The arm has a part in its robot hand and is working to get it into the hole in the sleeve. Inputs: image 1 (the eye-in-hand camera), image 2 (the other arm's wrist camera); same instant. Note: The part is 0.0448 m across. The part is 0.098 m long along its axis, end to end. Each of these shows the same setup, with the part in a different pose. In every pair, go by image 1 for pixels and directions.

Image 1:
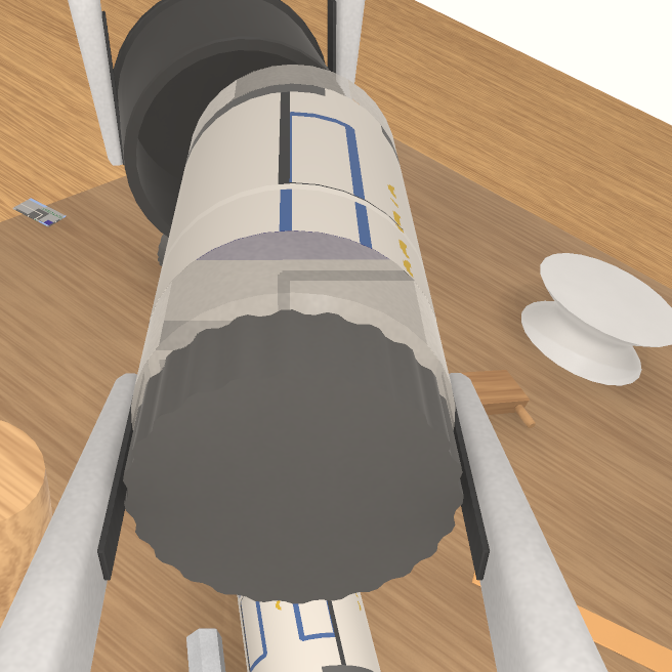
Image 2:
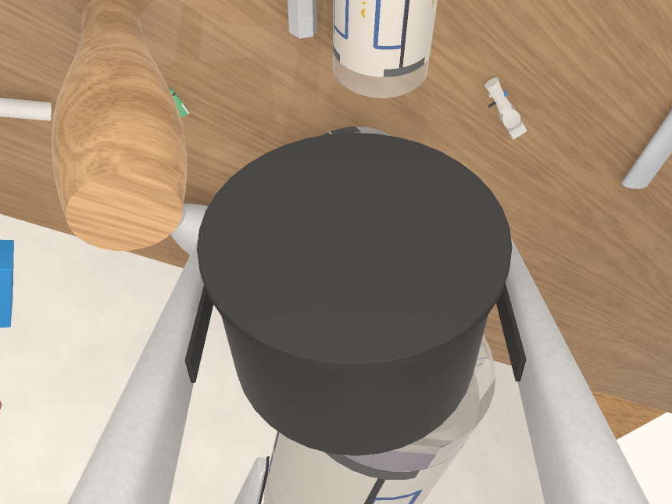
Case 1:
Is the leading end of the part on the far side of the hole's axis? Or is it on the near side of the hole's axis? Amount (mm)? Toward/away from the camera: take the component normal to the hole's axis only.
far side, 4.1 mm
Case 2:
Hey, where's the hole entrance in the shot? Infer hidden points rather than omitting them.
(243, 157)
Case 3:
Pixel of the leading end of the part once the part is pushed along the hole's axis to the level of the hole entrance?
(288, 156)
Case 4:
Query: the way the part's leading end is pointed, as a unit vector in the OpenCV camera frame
[0.00, -0.63, 0.78]

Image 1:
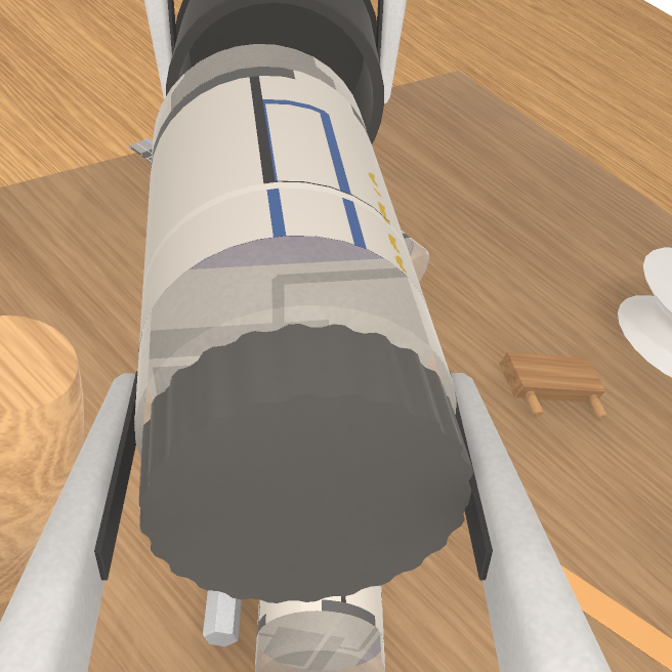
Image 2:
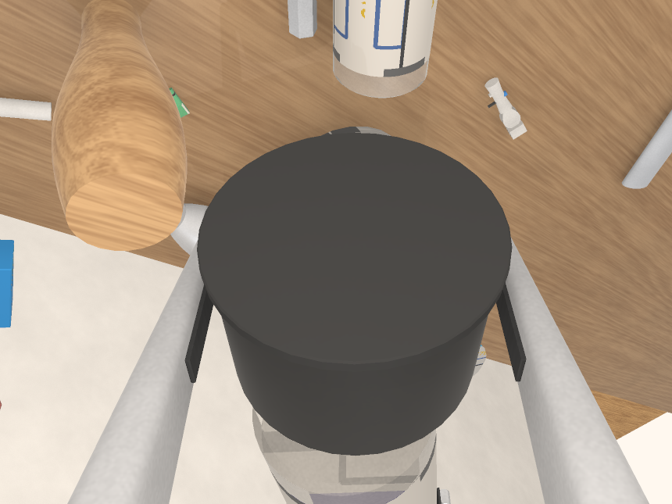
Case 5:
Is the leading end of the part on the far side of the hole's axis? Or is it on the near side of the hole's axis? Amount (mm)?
near side, 1.0 mm
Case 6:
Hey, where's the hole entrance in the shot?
(275, 105)
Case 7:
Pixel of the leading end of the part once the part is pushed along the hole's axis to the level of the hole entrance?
(261, 100)
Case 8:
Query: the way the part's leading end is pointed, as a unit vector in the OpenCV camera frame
[-0.09, -0.68, 0.73]

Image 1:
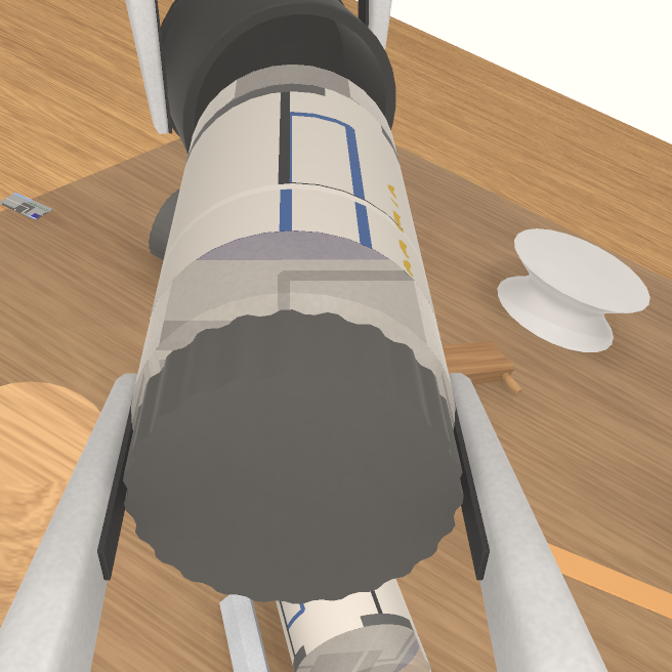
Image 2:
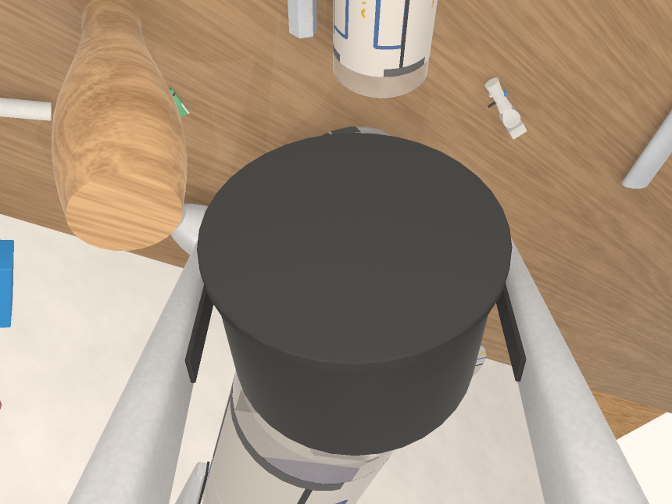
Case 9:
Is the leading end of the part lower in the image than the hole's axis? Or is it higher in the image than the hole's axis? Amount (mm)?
lower, 3.2 mm
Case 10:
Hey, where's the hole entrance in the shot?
(292, 118)
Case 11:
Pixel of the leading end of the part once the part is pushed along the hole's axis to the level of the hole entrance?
(272, 134)
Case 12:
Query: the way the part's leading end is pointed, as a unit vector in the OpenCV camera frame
[0.00, -0.63, 0.78]

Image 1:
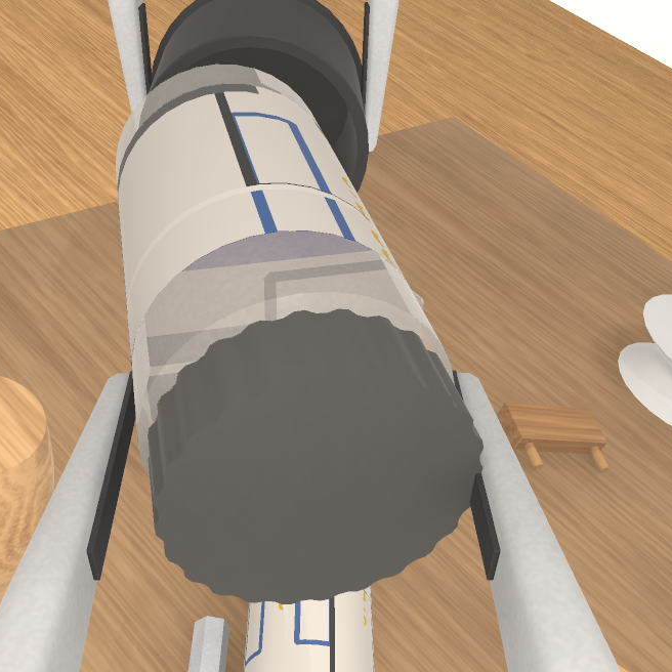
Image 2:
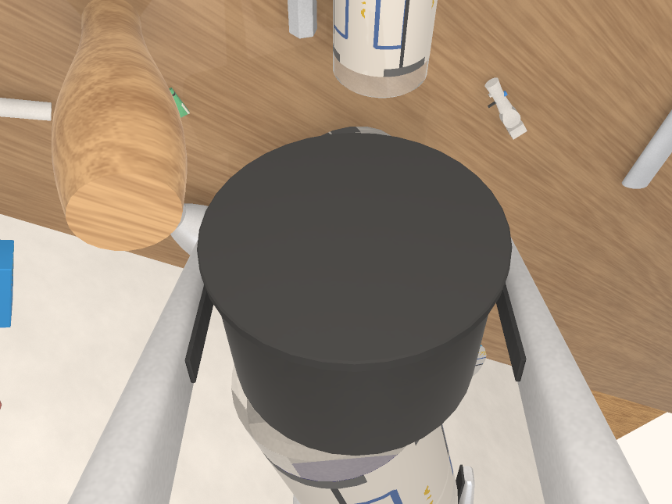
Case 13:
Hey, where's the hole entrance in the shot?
(253, 153)
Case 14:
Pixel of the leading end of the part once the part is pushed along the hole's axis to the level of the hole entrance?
(222, 152)
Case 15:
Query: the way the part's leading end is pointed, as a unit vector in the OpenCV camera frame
[-0.20, -0.62, 0.76]

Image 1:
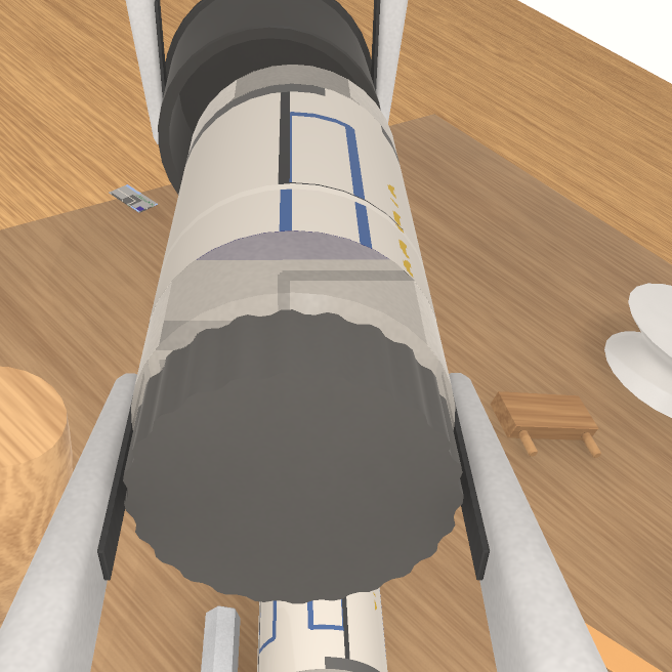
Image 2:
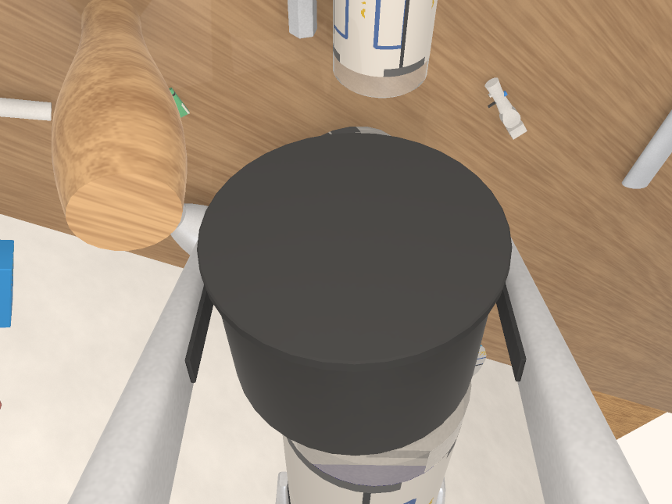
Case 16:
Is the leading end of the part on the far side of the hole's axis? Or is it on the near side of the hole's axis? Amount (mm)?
far side, 0.6 mm
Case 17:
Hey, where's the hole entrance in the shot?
(271, 142)
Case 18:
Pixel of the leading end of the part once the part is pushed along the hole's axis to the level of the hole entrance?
(290, 144)
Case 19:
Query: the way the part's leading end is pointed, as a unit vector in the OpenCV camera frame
[0.00, -0.63, 0.78]

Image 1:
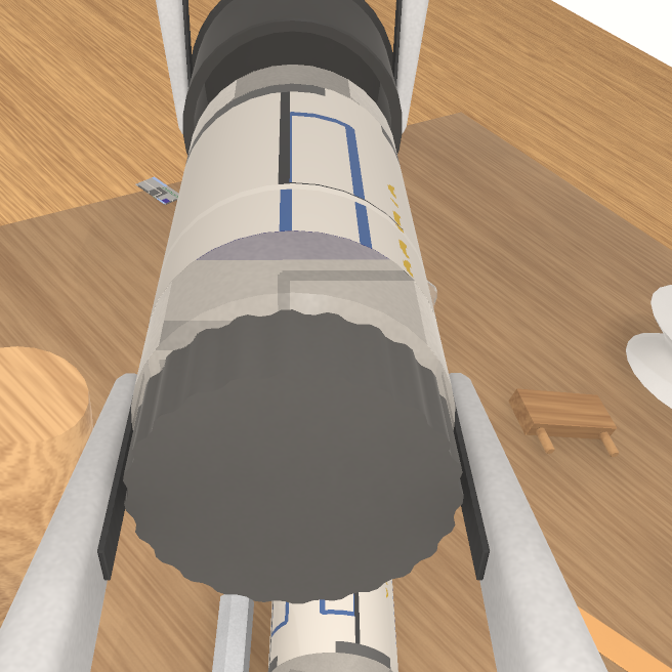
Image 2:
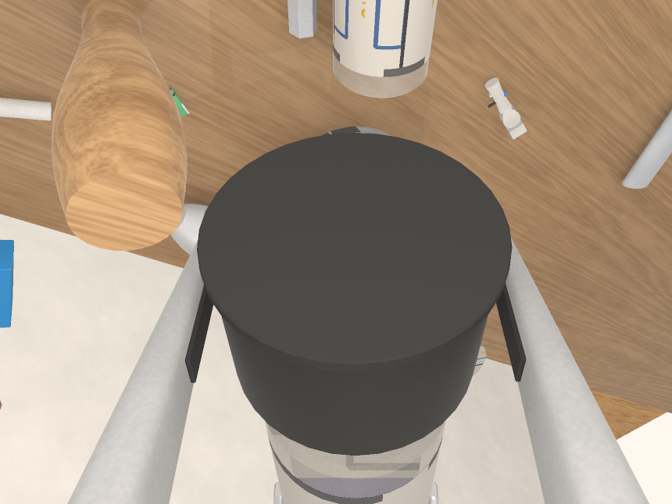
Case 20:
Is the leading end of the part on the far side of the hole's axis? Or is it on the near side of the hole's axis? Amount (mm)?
0.0 mm
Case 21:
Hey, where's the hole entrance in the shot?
(292, 133)
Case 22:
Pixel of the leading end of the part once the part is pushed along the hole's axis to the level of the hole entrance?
(292, 133)
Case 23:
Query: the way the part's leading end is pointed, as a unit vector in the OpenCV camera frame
[0.00, -0.63, 0.78]
